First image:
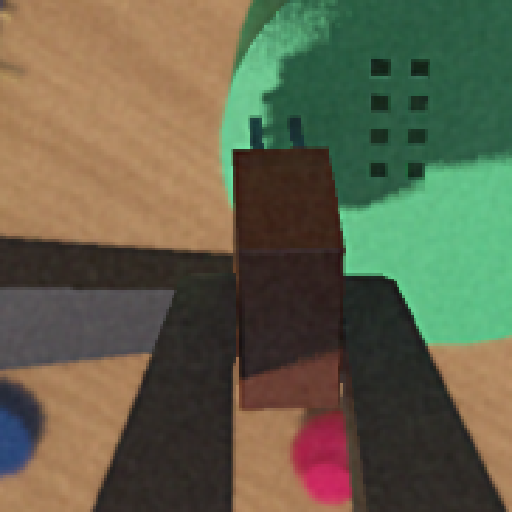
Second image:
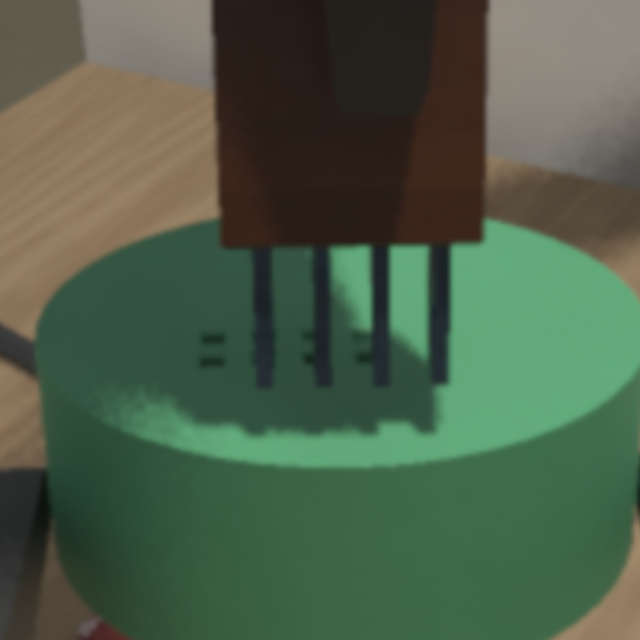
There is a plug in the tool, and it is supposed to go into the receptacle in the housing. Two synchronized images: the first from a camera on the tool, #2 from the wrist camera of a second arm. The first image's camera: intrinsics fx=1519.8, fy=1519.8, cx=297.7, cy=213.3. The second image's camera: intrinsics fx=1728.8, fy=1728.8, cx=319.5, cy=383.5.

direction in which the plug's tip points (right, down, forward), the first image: [-0.06, -0.50, 0.86]
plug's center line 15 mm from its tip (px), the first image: (283, 260)
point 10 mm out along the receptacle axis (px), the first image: (399, 173)
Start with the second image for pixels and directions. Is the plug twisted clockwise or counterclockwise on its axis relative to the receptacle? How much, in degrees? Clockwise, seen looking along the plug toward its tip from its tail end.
1.2° clockwise
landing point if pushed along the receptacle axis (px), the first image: (276, 155)
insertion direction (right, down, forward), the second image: [0.01, 0.89, 0.46]
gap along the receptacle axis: 3.5 mm
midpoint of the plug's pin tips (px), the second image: (351, 373)
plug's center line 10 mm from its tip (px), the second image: (350, 214)
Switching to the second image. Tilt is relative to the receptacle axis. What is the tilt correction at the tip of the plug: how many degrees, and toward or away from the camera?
6.2° away from the camera
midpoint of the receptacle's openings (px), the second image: (289, 346)
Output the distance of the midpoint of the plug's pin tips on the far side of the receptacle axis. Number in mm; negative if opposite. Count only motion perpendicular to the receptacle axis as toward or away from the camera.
-11.1
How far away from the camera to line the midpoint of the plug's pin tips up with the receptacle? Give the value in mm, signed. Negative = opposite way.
11.1
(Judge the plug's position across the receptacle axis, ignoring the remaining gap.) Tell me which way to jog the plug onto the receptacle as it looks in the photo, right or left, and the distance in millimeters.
Left, 3.9 millimeters
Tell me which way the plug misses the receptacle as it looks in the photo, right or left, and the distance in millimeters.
Right, 3.9 millimeters
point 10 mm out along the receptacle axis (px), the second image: (286, 207)
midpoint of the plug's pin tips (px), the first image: (274, 173)
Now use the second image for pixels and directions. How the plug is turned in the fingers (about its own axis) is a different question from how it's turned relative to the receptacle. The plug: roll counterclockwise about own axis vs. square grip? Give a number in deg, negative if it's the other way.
0.8
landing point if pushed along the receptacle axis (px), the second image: (352, 424)
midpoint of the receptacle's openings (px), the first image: (398, 121)
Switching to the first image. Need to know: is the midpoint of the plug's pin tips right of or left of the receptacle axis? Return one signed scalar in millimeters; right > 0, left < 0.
-11.1
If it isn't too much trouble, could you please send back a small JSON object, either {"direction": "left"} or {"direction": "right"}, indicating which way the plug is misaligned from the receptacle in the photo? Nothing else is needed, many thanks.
{"direction": "left"}
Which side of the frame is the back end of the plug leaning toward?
Right
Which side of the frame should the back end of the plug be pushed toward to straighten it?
Left
